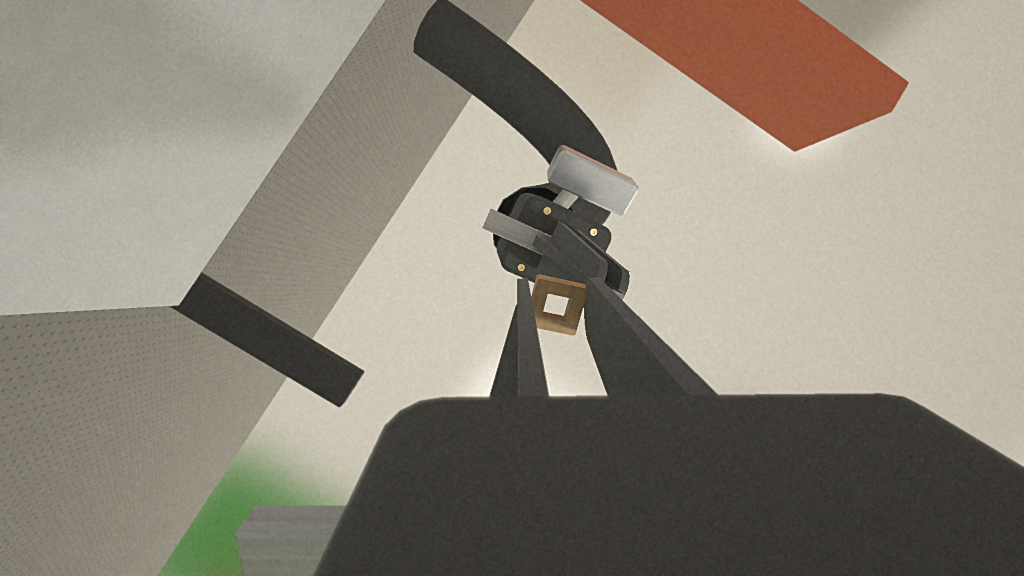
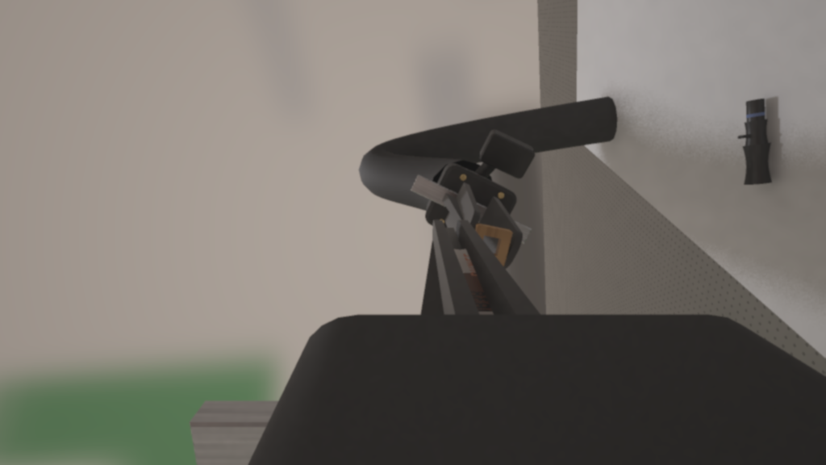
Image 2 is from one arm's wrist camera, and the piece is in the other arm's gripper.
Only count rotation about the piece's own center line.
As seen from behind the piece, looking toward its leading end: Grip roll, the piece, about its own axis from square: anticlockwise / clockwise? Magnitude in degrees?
Clockwise, 13 degrees
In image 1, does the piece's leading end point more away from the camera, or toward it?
Away
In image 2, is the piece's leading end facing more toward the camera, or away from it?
Toward
